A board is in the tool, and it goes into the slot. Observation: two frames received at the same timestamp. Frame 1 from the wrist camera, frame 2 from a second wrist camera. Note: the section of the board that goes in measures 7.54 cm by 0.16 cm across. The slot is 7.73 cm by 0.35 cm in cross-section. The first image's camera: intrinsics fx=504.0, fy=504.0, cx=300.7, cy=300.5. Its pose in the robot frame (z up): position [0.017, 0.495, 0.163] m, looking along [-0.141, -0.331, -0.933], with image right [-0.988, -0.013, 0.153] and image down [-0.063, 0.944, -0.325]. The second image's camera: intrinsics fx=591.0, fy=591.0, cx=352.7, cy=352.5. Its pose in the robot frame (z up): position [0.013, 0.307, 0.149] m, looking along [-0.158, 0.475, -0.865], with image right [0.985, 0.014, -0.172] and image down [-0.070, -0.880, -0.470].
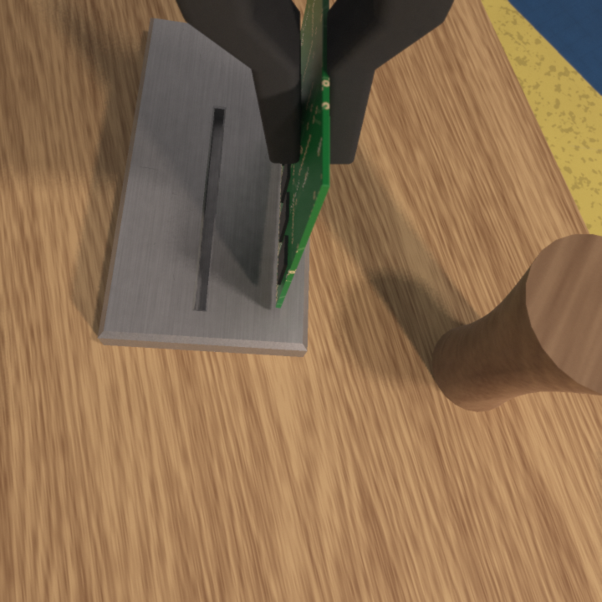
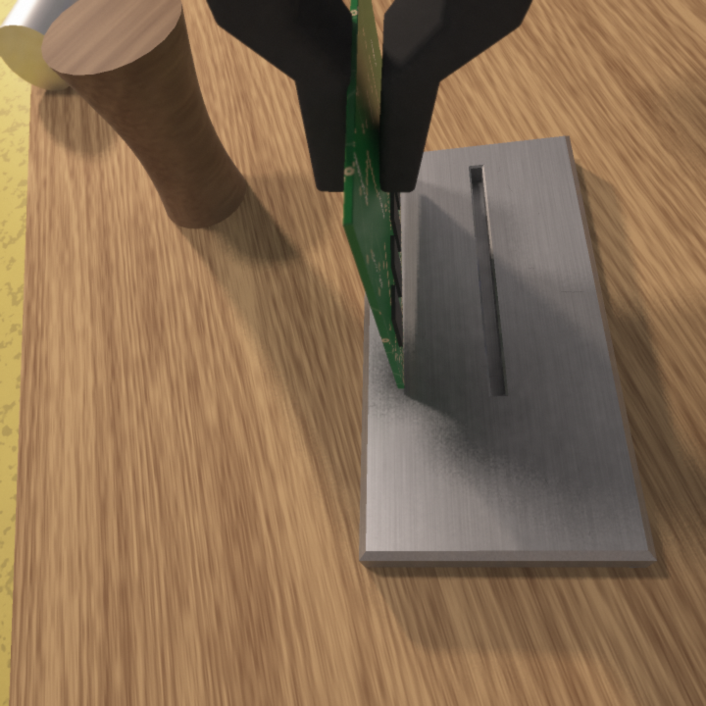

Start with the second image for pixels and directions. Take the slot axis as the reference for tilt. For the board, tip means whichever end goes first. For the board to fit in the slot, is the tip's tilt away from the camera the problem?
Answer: Yes
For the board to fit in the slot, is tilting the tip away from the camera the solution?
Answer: No
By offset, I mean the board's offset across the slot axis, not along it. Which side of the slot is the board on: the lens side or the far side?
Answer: the far side
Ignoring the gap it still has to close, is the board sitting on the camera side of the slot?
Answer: No
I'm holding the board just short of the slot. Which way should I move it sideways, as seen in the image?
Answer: Right.
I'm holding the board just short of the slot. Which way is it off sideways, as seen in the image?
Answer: Left.
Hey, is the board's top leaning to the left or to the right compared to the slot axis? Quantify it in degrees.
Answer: left, 1.4°
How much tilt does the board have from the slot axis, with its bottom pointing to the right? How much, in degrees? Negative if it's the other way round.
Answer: 1.4
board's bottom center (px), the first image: (282, 203)
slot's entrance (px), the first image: (210, 200)
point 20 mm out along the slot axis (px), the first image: (209, 166)
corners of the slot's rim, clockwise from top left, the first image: (214, 106), (224, 108), (205, 309), (194, 308)
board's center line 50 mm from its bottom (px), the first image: (311, 94)
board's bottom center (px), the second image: (399, 264)
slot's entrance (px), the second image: (486, 267)
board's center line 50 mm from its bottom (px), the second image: (368, 127)
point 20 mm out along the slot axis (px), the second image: (487, 220)
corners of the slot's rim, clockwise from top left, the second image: (470, 167), (482, 166), (505, 393), (491, 394)
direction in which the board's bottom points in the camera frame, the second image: [0.20, 0.43, 0.88]
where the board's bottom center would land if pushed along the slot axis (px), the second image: (400, 273)
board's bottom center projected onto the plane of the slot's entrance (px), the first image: (280, 209)
